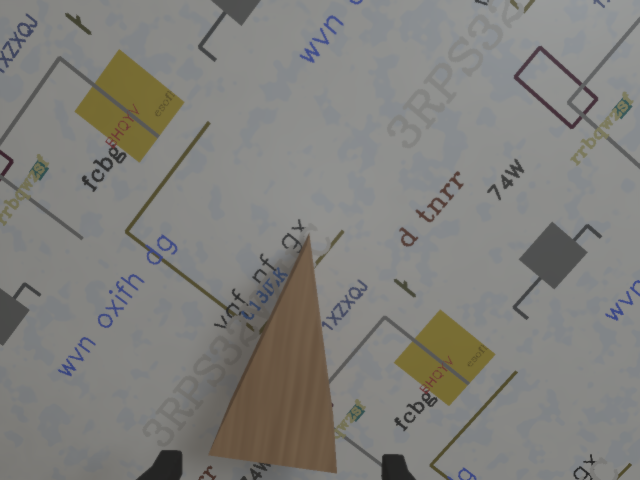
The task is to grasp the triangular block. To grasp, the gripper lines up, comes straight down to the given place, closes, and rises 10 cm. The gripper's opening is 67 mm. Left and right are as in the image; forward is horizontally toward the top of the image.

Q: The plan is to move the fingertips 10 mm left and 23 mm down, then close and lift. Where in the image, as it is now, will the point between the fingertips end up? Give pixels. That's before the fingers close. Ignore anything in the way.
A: [261, 426]

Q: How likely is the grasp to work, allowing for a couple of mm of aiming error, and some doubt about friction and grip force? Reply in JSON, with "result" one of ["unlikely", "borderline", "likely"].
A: {"result": "likely"}

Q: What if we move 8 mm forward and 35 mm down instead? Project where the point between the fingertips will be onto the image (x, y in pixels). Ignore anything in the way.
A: [289, 392]

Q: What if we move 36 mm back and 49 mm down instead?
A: [292, 466]

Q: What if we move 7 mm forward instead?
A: [282, 445]
